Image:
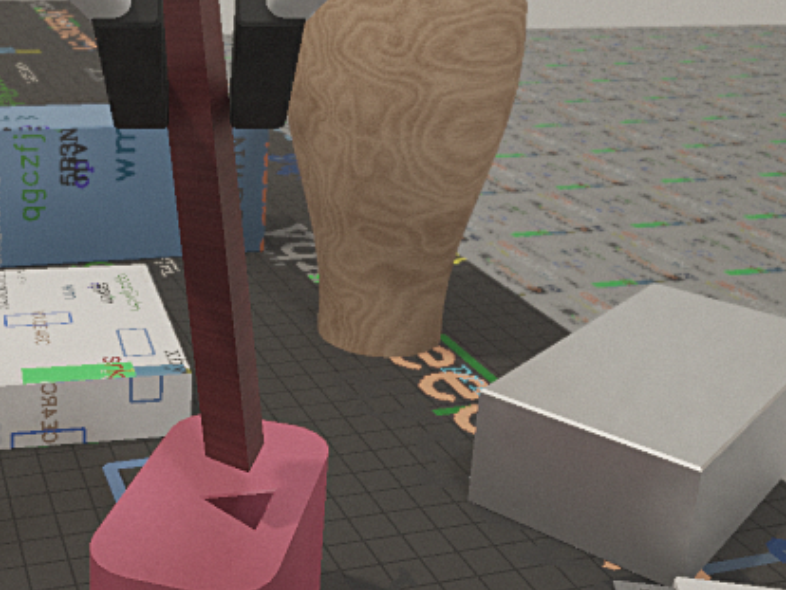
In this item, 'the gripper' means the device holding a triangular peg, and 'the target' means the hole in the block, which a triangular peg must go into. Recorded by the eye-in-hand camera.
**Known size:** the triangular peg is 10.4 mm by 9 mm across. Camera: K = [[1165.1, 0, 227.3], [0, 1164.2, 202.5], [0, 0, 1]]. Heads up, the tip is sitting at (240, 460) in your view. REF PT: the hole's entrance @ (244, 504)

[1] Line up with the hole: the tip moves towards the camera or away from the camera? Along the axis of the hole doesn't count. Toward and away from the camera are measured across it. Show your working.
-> Tip at (240, 460), hole at (244, 504)
Gap along the axis ≈ 10.0 mm
Pushed straight in, it lands at (237, 513)
Its miss has a component of 9.2 px towards the camera
Scale that way ≈ 3.21 px/mm
Offset = 9.2 / 3.21 = 2.9 mm
Answer: away

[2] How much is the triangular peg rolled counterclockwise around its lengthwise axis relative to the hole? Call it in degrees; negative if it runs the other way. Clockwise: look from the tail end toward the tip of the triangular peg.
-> 1

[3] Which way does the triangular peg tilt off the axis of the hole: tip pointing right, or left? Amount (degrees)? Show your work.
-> Tip at (240, 460)
50 mm back along its center line: (208, 168)
If it were straight, that would be at (251, 171)
The difference has a component of 43.1 px left
At about 6.45 px/mm, that's 43.1 / 6.45 = 6.7 mm
Its tail end leans asin(6.7 / 50) = 8° that way, so its tip points right
Answer: right, 8°

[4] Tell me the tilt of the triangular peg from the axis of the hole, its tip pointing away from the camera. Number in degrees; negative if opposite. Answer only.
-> -3

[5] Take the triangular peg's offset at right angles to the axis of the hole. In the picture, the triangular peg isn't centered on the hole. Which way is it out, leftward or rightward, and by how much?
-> Leftward, 1.0 mm

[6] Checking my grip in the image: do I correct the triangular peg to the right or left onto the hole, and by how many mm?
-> Right, 1.0 mm

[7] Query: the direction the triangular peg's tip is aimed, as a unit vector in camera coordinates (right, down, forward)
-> [0.10, 0.97, 0.24]

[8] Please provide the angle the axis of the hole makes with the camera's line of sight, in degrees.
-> 58°
